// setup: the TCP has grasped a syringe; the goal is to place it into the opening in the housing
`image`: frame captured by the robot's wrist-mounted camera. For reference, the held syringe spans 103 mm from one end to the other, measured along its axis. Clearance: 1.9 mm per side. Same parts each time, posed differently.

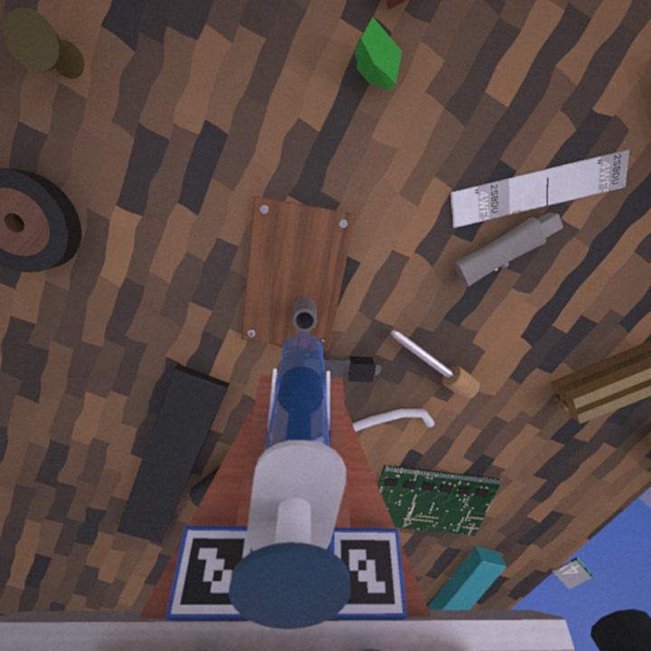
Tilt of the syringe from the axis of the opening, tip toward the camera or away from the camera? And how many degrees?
0 degrees
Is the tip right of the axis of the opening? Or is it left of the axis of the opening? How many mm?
0.0 mm
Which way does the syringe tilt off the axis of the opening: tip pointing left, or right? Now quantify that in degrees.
0 degrees
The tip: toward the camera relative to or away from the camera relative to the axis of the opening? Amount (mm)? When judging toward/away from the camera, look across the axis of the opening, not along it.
0.0 mm

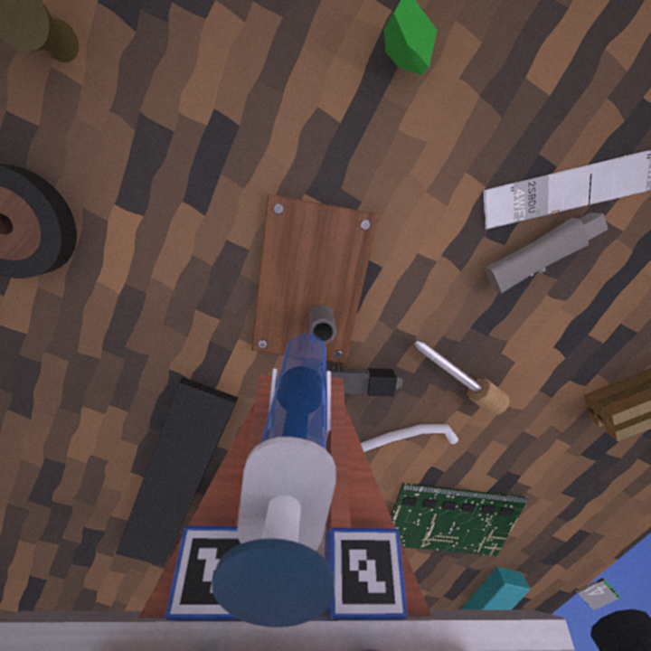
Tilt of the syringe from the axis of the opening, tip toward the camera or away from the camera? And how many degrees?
Away, 1 degree
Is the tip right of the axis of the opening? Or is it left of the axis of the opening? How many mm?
Left, 6.6 mm
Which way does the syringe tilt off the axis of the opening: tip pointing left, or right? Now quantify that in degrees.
Right, 3 degrees
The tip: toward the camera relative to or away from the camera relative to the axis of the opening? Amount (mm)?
Away, 1.3 mm

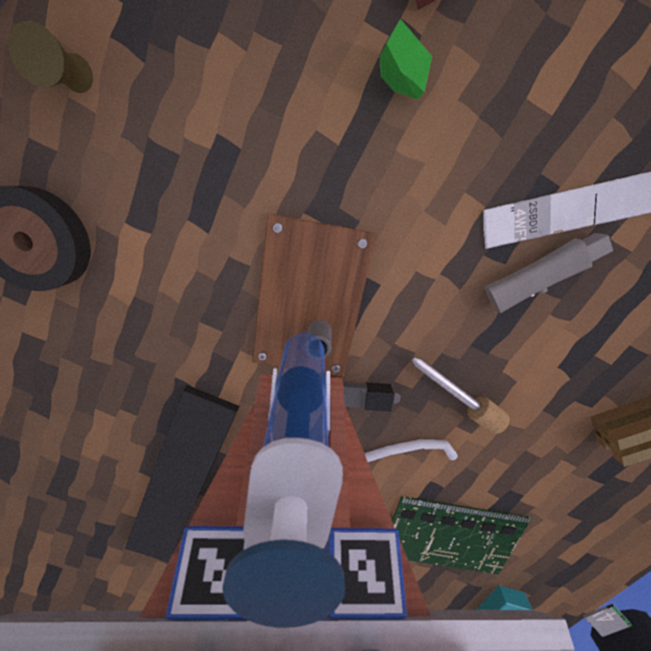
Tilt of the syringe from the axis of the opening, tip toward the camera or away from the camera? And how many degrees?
Away, 1 degree
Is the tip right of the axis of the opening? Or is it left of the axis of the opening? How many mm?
Left, 6.5 mm
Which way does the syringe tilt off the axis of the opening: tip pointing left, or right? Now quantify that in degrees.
Left, 3 degrees
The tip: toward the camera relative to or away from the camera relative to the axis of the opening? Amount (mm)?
Toward, 6.4 mm

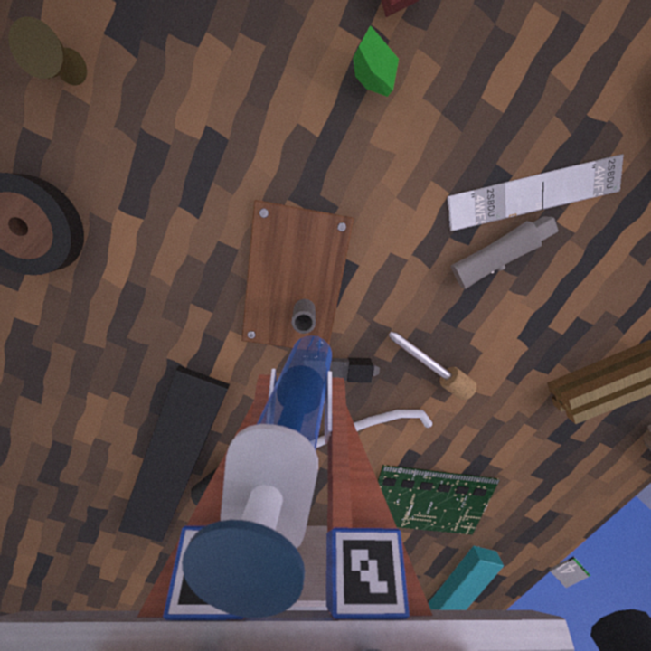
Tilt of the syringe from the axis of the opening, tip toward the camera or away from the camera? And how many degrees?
Away, 3 degrees
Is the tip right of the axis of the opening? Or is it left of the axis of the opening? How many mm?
Right, 6.1 mm
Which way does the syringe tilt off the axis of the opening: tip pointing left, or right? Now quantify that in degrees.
Right, 7 degrees
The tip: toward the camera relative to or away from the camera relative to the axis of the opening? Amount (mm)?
Away, 0.3 mm

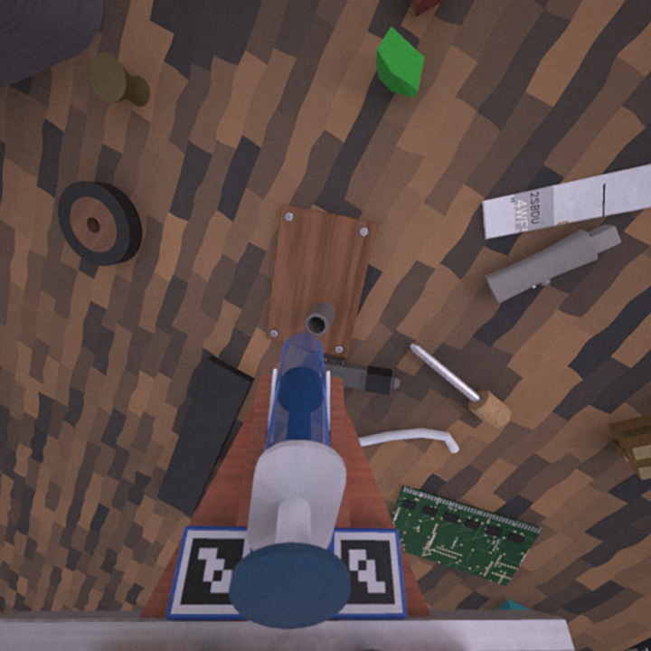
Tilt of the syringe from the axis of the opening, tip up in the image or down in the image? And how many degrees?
Up, 1 degree
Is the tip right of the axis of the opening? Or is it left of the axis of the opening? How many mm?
Left, 0.7 mm
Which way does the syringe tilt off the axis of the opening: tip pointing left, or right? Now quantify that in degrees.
Left, 14 degrees
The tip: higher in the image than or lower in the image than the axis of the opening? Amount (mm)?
Higher, 2.9 mm

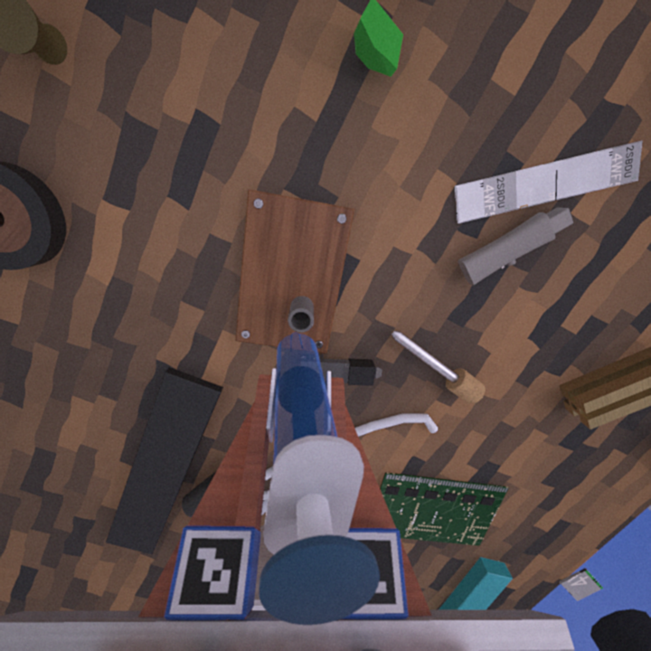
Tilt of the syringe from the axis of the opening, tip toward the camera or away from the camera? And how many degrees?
Away, 1 degree
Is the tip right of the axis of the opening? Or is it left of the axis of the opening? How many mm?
Left, 1.8 mm
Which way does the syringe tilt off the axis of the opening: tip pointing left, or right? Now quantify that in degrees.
Left, 5 degrees
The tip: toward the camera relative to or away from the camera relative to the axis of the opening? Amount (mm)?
Away, 3.9 mm

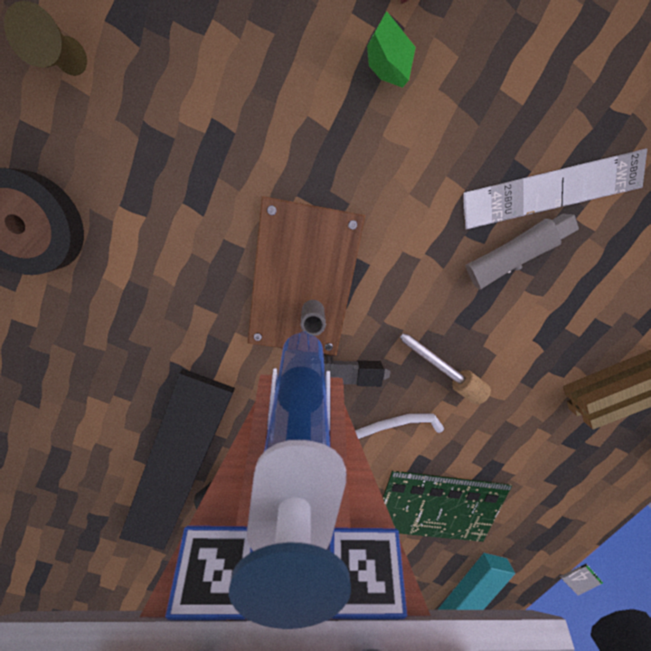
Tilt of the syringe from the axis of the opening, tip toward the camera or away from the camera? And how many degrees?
0 degrees
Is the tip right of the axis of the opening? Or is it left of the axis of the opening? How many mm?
Left, 4.3 mm
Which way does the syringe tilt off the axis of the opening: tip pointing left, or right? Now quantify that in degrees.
0 degrees
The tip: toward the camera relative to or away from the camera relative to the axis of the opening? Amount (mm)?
Toward, 0.1 mm

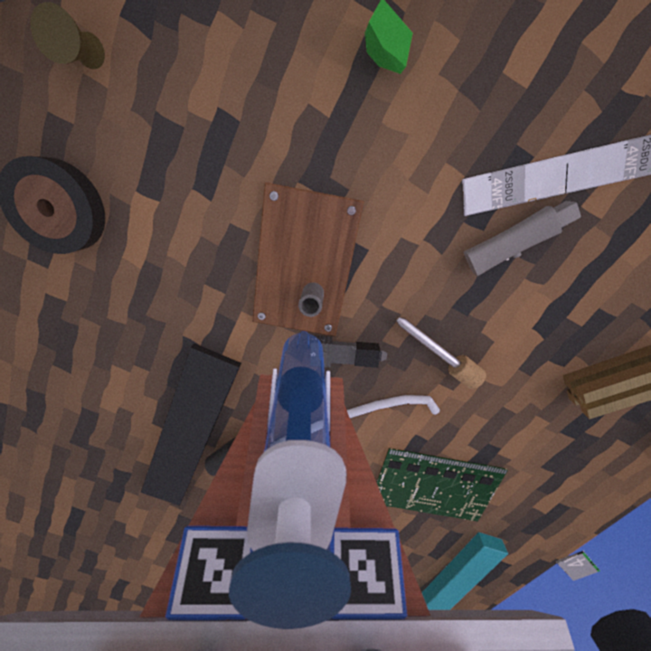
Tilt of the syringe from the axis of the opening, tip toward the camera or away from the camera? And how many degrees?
Away, 4 degrees
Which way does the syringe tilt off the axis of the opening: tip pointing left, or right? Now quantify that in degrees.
Left, 4 degrees
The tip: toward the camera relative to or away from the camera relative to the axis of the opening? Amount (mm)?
Away, 3.8 mm
